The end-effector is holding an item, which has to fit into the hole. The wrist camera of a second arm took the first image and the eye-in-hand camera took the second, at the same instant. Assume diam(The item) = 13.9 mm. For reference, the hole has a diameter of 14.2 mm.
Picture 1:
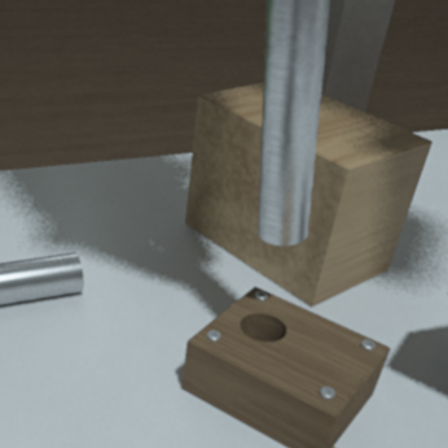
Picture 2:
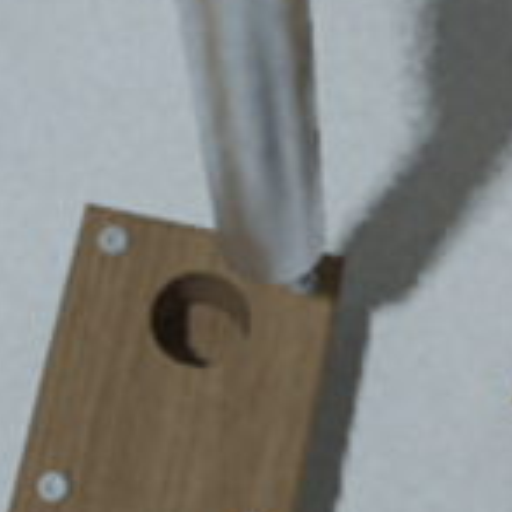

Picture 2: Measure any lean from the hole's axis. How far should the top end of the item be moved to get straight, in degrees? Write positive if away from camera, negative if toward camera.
-6°

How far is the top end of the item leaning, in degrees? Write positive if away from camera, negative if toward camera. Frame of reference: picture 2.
+6°

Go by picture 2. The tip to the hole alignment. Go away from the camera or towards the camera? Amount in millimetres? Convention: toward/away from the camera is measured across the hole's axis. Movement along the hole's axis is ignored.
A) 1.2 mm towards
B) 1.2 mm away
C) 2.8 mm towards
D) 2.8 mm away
C

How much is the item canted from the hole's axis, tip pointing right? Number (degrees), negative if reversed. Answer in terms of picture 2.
+6
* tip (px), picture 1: (282, 232)
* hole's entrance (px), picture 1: (263, 327)
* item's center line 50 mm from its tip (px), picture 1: (295, 42)
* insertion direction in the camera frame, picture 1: [-0.09, 0.75, 0.65]
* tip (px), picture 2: (271, 235)
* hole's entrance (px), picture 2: (200, 319)
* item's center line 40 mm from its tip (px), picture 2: (250, 62)
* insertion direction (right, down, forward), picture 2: [-0.07, 0.44, 0.90]
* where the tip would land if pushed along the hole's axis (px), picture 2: (261, 306)
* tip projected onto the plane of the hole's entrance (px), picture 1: (266, 310)
